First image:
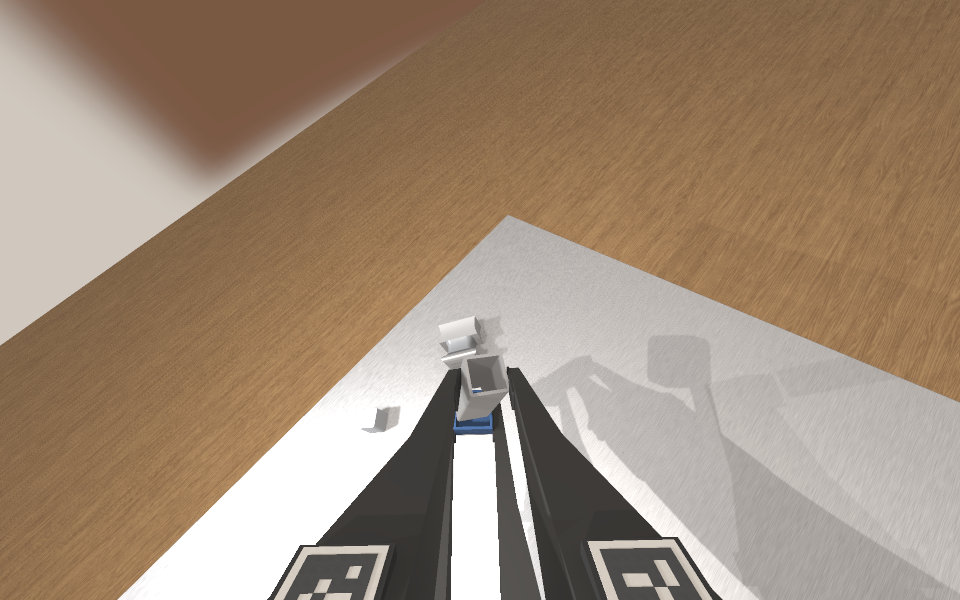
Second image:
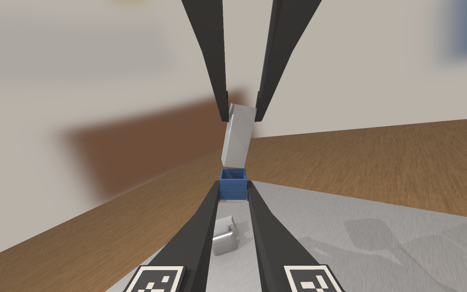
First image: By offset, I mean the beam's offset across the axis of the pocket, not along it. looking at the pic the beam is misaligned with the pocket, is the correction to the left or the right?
to the right
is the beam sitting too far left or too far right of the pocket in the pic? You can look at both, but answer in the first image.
too far left
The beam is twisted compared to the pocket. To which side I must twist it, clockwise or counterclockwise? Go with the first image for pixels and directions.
Clockwise
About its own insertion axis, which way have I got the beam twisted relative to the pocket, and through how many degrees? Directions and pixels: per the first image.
Counterclockwise, through 10.2 degrees.
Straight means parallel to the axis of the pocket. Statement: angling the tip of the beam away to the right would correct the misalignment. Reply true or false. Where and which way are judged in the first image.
true
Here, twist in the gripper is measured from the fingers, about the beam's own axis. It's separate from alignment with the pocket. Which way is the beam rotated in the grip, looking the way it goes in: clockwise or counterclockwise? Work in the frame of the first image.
counterclockwise
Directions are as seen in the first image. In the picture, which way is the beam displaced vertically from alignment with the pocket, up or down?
Up
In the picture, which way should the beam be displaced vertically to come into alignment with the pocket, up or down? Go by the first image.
Down
